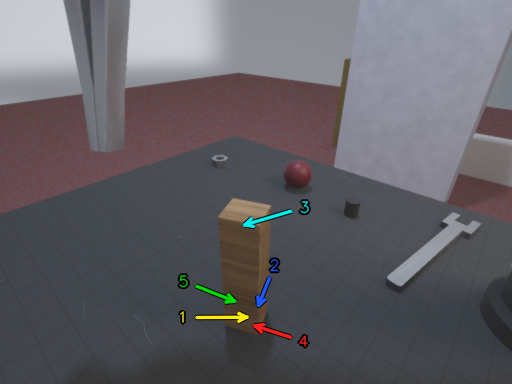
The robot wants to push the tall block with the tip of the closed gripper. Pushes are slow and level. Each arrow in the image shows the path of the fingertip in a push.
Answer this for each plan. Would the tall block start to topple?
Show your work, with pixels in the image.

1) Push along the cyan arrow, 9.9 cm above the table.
Center of mass: (246, 270)
Path: (290, 211) to (244, 224)
The push is 9.9 cm up, and the edge of the base is 1.8 cm past the center of mass.
Tipping takes table friction over about 0.2, and most tables have more.
Answer: Yes.
